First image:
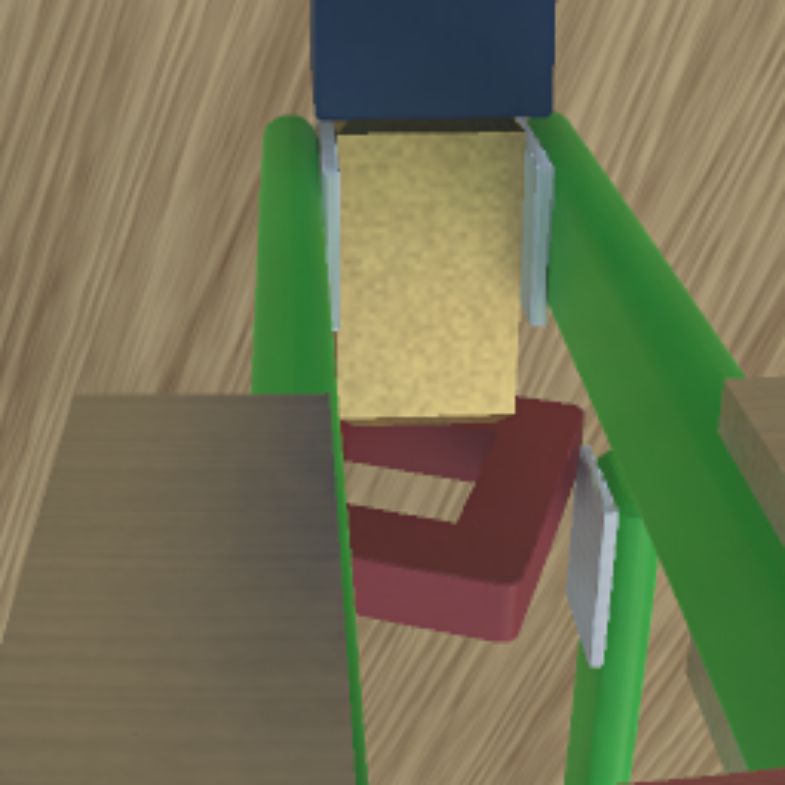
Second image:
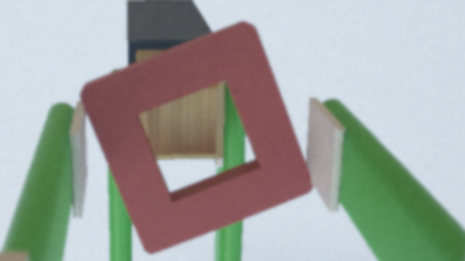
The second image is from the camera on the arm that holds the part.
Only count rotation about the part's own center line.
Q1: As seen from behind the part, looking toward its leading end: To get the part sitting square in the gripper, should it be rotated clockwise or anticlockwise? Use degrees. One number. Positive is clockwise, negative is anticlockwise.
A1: 21
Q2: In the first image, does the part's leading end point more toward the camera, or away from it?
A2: Toward
